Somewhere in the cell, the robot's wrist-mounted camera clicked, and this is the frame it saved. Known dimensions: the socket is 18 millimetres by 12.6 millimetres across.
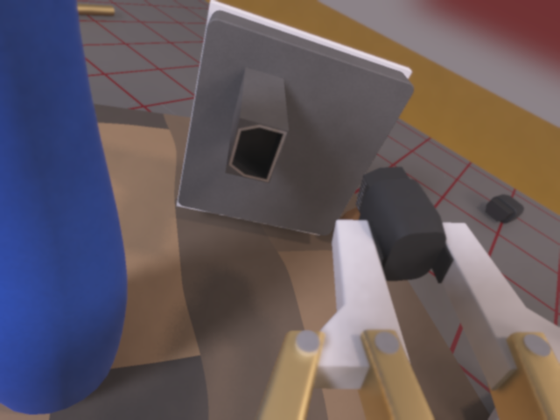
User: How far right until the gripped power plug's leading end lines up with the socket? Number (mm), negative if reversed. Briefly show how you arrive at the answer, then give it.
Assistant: Leading end at (376, 188), socket at (255, 153)
Gap along the axis ≈ 5.1 mm
Pushed straight in, it lands at (373, 179)
Its miss has a component of 110.2 px right
Scale that way ≈ 3.09 px/mm
Offset = 110.2 / 3.09 = 35.7 mm
So: -35.7

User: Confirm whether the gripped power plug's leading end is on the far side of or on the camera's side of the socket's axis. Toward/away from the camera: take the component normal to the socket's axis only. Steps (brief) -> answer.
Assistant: Leading end at (376, 188), socket at (255, 153)
Gap along the axis ≈ 5.1 mm
Pushed straight in, it lands at (373, 179)
Its miss has a component of 49.2 px away from the camera
Scale that way ≈ 2.51 px/mm
Offset = 49.2 / 2.51 = 19.6 mm
So: far side

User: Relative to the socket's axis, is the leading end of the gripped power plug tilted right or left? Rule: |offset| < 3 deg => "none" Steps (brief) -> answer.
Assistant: Leading end at (376, 188)
20 mm back along its center line: (399, 233)
If it were straight, that would be at (393, 232)
The difference has a component of 6.4 px right
At about 3.62 px/mm, that's 6.4 / 3.62 = 1.8 mm
Its tail end leans asin(1.8 / 20) = 5° that way, so its leading end points left
So: left

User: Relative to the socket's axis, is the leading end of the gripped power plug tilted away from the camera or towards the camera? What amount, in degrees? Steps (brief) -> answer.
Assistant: Leading end at (376, 188)
20 mm back along its center line: (399, 233)
If it were straight, that would be at (393, 232)
The difference has a component of 2.2 px away from the camera
At about 2.38 px/mm, that's 2.2 / 2.38 = 0.9 mm
Its tail end leans asin(0.9 / 20) = 3° that way, so its leading end points towards the camera
So: towards, 3 deg

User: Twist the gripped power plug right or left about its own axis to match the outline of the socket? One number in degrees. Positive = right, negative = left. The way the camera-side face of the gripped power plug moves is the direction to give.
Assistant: 15

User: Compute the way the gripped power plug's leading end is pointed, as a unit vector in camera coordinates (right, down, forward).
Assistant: [-0.13, -0.68, 0.72]

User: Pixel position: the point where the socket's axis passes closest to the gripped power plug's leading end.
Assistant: (255, 162)
